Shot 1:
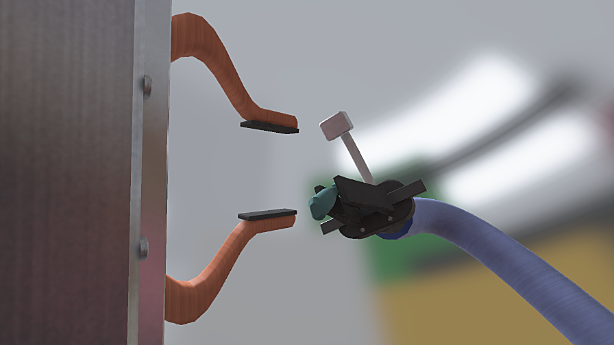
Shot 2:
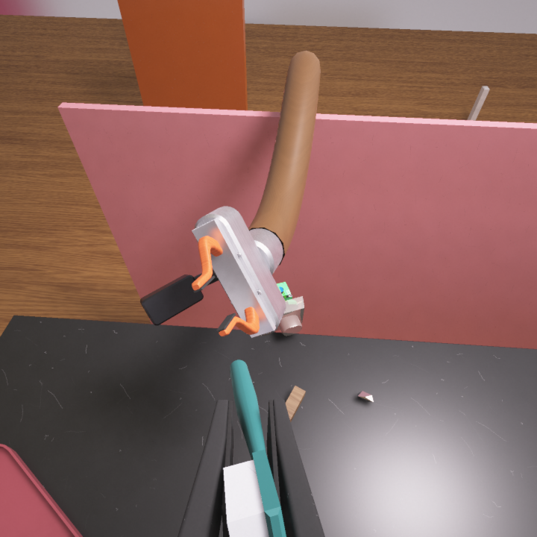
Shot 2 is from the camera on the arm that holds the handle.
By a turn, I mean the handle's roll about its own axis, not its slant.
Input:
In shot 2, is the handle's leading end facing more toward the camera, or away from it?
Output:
away
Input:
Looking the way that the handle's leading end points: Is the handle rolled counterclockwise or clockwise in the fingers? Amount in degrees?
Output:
counterclockwise, 11°
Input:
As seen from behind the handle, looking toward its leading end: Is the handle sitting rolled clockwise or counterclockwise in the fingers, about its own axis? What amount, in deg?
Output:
counterclockwise, 11°
